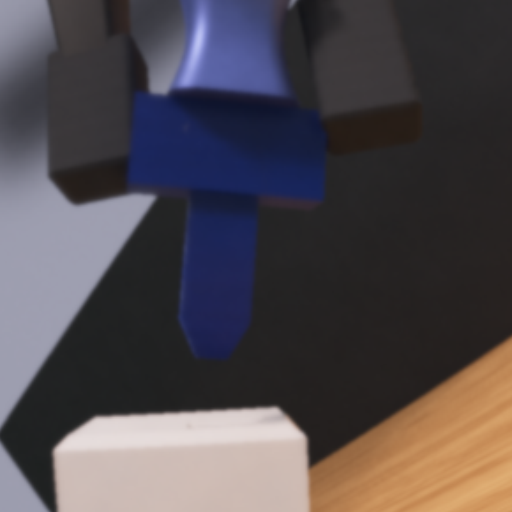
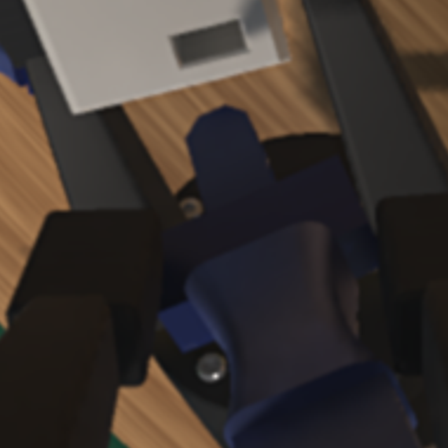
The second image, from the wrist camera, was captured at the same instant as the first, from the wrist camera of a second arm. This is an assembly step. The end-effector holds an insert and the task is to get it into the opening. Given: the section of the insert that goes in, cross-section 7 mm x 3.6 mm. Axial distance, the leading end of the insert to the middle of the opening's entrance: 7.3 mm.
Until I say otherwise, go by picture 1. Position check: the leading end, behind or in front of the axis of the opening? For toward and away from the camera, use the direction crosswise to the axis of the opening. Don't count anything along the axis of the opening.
In front
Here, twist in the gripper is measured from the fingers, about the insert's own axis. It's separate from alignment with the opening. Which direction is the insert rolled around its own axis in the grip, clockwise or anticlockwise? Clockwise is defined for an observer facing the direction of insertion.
Anticlockwise
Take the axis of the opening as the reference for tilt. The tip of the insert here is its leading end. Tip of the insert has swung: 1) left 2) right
1
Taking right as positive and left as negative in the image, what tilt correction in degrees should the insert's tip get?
8°
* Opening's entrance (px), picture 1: (225, 423)
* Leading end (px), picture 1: (211, 358)
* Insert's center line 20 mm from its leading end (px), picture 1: (224, 169)
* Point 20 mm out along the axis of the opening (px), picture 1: (214, 241)
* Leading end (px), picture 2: (214, 115)
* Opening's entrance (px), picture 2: (210, 43)
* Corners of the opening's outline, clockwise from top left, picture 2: (171, 37), (238, 20), (247, 49), (182, 66)
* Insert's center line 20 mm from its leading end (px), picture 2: (256, 240)
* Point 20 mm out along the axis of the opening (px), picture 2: (224, 164)
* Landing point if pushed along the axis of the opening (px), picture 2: (209, 74)
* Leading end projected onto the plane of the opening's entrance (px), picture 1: (215, 428)
